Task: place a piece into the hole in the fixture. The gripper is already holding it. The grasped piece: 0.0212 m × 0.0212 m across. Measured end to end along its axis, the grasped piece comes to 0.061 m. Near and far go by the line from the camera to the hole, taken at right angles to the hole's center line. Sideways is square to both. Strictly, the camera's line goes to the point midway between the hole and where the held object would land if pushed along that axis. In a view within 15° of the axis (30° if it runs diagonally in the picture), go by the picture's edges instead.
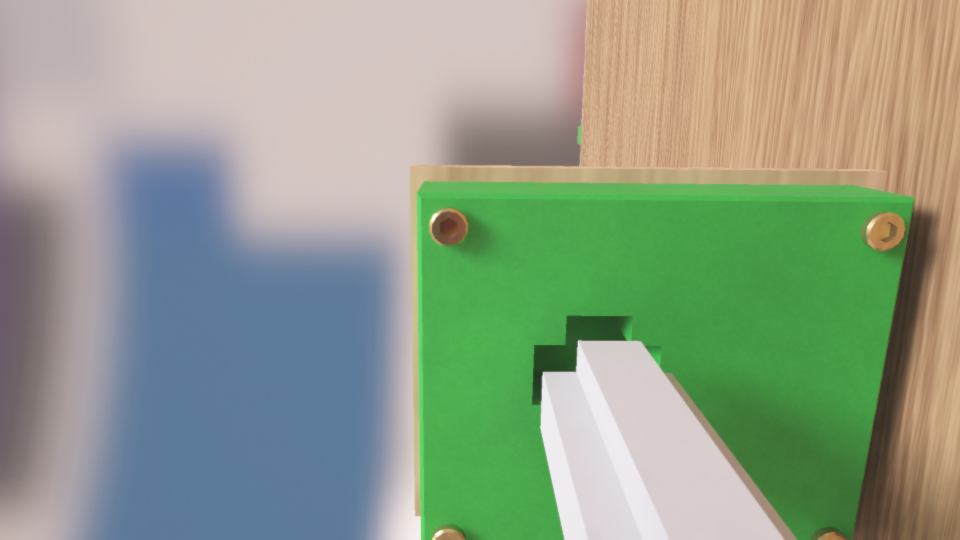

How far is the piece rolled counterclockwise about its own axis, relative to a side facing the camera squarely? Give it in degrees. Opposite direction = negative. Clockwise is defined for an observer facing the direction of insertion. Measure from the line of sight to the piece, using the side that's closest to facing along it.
-26

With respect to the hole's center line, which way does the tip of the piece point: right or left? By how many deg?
0°

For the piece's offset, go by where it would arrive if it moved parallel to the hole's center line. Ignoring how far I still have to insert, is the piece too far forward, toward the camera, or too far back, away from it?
It's too far back.

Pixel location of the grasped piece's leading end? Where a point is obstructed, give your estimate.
[604, 399]

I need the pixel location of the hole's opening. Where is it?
[596, 375]

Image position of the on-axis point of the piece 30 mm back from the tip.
[655, 511]

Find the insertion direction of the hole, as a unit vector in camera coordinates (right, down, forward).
[0.00, -0.24, 0.97]

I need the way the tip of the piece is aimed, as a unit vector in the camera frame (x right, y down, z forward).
[0.00, -0.24, 0.97]

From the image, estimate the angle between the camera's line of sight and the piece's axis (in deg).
28°

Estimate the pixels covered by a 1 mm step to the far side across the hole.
5.1

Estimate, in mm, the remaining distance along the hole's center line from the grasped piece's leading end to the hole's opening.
8 mm

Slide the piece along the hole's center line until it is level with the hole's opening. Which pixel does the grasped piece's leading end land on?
[595, 379]

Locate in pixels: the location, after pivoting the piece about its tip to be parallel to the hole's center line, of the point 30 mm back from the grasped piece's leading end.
[655, 511]
